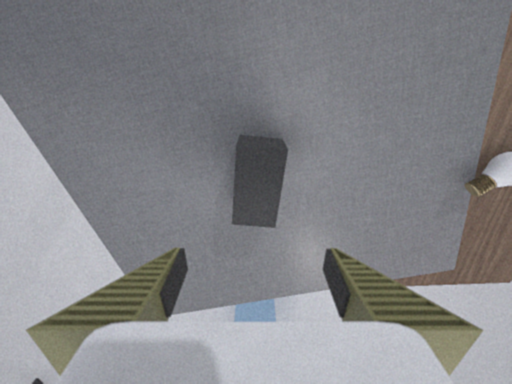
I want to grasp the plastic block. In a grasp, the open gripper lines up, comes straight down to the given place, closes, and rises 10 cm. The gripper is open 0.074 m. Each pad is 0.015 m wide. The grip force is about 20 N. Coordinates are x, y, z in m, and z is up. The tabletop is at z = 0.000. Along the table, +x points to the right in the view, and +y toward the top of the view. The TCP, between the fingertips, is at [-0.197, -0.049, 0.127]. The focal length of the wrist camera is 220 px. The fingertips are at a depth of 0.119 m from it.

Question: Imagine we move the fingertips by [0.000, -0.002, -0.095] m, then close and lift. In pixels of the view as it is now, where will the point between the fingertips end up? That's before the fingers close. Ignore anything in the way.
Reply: [256, 187]

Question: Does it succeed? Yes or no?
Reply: Yes

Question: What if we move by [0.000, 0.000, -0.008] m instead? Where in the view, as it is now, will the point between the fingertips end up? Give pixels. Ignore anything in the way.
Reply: [255, 248]

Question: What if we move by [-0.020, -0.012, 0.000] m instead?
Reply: [219, 275]

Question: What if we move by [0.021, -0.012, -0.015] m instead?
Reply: [288, 255]

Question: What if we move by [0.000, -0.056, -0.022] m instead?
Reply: [255, 294]
